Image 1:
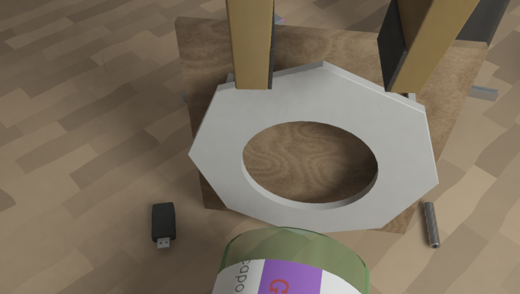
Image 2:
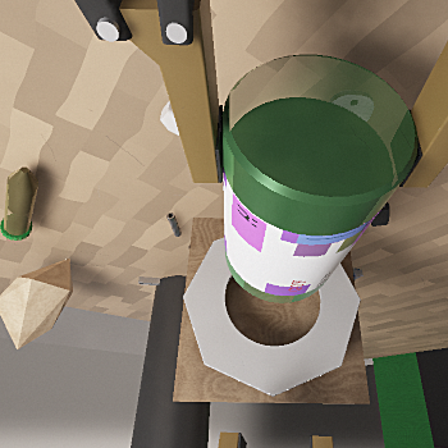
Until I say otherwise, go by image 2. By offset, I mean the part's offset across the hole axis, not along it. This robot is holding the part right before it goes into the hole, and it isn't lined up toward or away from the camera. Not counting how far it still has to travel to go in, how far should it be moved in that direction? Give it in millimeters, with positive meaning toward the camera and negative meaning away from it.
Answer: +13.5 mm
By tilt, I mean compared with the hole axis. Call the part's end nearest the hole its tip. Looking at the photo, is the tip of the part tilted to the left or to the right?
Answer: To the left.
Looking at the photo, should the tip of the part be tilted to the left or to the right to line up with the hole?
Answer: To the right.
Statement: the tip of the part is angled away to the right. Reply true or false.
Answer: false
